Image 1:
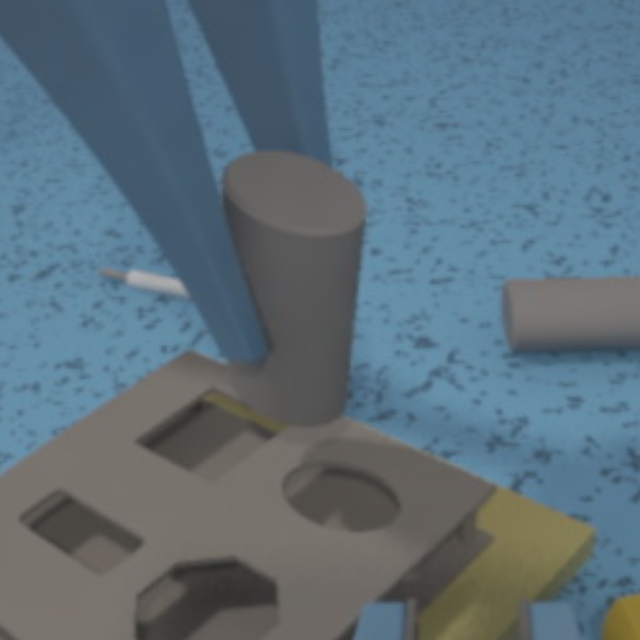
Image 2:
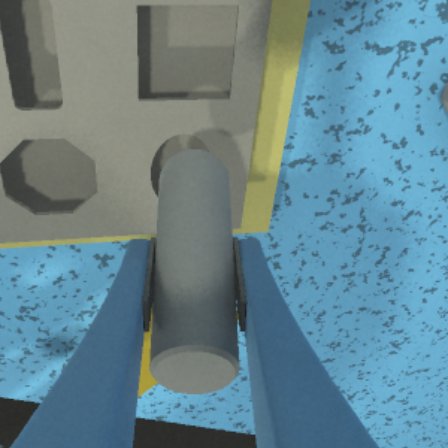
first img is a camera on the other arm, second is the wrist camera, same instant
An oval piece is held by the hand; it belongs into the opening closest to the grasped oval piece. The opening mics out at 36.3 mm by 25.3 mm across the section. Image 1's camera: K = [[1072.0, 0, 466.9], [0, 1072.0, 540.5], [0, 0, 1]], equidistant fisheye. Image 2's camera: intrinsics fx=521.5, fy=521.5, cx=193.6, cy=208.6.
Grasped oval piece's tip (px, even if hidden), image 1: (286,386)
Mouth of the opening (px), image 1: (340,495)
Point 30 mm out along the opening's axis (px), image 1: (333,404)
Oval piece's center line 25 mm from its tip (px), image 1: (288,320)
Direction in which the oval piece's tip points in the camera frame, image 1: [-0.15, 0.53, 0.84]
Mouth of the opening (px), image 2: (181,172)
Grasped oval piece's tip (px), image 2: (194,181)
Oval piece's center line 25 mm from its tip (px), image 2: (194,243)
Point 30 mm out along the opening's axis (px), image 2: (192,219)
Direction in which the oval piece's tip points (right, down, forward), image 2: [0.00, -0.80, 0.60]
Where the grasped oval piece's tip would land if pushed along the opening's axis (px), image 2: (183,138)
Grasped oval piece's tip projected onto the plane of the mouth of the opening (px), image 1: (295,473)
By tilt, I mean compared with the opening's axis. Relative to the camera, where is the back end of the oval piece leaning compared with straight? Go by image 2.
Away from the camera
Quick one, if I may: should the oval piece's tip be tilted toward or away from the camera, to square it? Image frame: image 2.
Away
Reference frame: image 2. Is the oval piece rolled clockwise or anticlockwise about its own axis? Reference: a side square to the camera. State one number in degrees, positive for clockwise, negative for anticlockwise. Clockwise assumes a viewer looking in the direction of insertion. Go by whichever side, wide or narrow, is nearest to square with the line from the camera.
0
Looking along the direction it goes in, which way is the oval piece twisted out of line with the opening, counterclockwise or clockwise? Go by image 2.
It's twisted 4° counterclockwise out of line.
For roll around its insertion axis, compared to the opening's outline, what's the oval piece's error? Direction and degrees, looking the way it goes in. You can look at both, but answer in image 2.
Counterclockwise 4°
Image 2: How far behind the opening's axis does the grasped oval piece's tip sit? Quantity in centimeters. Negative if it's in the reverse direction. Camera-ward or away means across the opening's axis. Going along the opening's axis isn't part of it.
-1.58
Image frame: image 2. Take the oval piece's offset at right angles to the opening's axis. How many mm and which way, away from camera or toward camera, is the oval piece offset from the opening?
15.8 mm toward the camera.
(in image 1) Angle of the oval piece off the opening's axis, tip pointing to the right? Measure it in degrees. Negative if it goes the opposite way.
-5
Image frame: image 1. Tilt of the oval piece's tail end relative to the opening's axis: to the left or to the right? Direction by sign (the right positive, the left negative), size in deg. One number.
5
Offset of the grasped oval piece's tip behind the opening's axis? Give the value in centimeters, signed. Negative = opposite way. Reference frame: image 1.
1.13
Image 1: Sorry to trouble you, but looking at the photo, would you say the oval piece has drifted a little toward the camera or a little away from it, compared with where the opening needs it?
away
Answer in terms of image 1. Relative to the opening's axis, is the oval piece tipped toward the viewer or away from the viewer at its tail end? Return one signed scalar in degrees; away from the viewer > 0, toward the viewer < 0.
-16
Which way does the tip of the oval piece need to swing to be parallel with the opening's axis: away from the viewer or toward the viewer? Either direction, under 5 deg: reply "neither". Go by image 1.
Toward
